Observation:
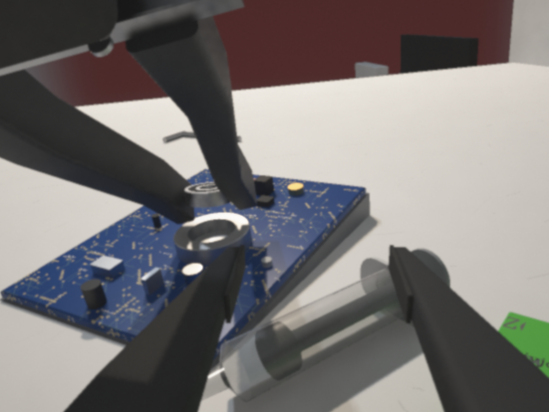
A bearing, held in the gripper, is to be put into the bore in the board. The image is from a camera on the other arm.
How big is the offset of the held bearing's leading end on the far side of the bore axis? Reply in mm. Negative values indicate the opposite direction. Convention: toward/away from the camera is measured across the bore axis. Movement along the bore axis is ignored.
5.9
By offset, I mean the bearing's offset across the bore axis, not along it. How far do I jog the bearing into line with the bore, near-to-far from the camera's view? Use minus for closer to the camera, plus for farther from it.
-5.9 mm
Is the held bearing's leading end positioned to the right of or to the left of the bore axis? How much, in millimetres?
right, 1.7 mm
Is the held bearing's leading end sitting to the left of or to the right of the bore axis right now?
right
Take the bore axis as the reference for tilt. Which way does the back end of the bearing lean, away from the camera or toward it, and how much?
Away from the camera, 10 degrees.
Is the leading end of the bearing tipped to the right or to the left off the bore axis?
left
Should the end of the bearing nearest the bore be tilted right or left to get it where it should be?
right
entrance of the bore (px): [211, 230]
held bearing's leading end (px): [209, 201]
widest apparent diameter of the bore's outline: 49 px
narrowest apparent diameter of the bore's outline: 22 px
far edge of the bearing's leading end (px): [208, 196]
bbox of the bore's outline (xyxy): [187, 218, 235, 242]
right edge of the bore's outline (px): [235, 224]
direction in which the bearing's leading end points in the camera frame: [0.05, 0.96, 0.26]
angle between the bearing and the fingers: 56°
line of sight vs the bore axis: 63°
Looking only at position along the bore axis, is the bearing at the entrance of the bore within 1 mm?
no
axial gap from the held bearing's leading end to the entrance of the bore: 10.0 mm
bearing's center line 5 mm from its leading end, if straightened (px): [207, 190]
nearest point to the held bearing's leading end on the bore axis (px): [206, 208]
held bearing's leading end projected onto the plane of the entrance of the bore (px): [214, 222]
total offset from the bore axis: 6.2 mm
